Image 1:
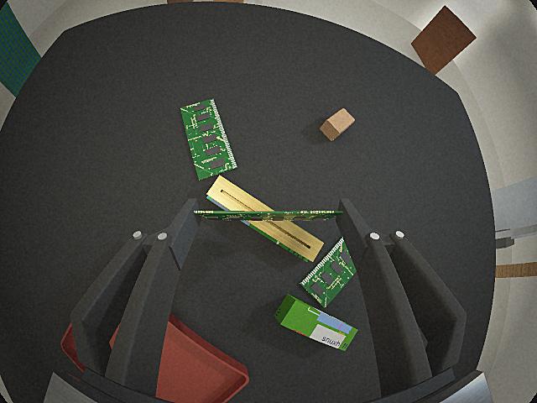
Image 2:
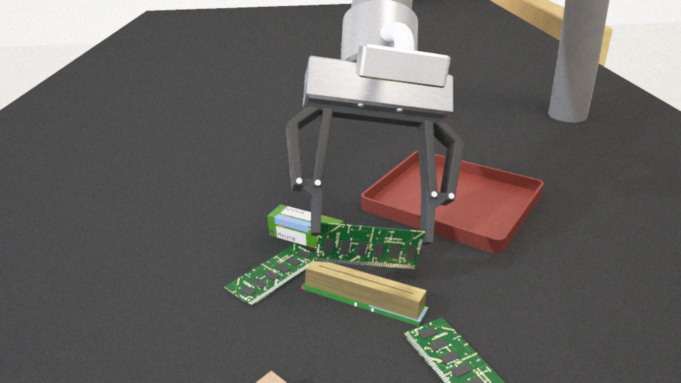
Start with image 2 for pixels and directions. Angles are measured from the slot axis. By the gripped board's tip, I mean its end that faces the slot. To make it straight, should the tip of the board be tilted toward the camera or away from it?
The tip should be tilted 3.7° toward the camera.

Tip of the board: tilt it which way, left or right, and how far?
7.5° to the right

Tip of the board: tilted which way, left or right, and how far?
7.5° to the left

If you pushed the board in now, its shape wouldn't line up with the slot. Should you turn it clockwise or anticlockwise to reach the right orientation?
Turn it clockwise.
